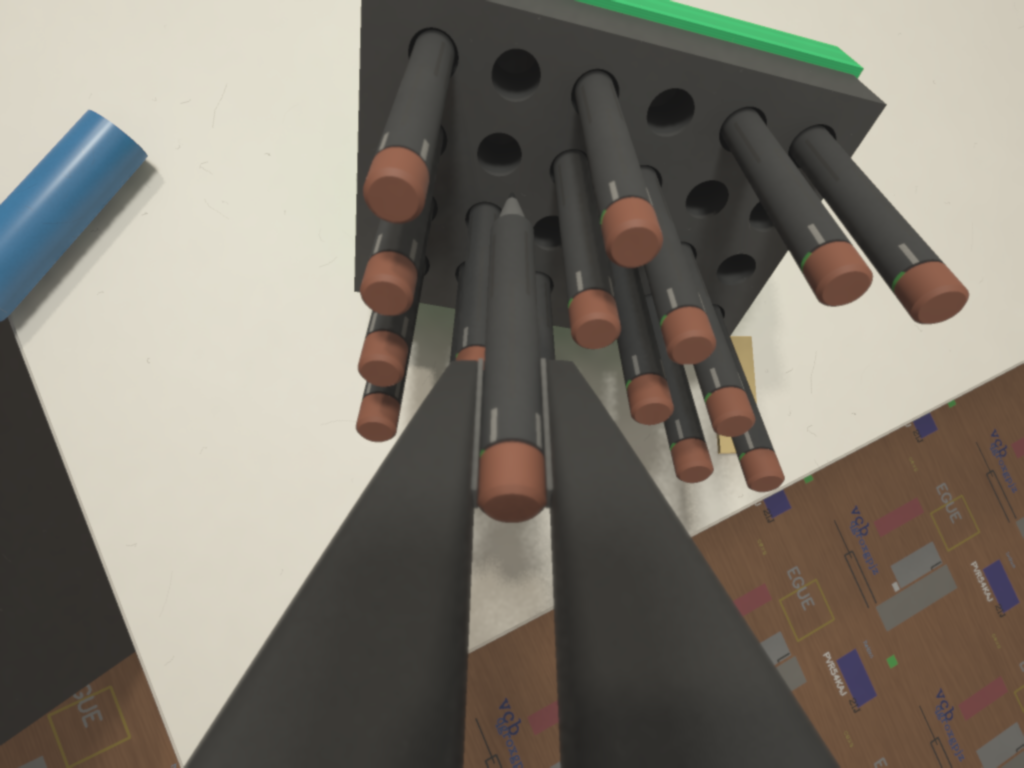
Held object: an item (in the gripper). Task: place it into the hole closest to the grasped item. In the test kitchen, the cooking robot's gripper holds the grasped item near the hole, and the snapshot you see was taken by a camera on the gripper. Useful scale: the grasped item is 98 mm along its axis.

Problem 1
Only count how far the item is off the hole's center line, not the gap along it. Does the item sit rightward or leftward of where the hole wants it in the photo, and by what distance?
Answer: Rightward, 3.8 mm

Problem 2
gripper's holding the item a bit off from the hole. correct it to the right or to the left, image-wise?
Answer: to the left

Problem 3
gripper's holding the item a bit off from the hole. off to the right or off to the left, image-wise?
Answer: to the right
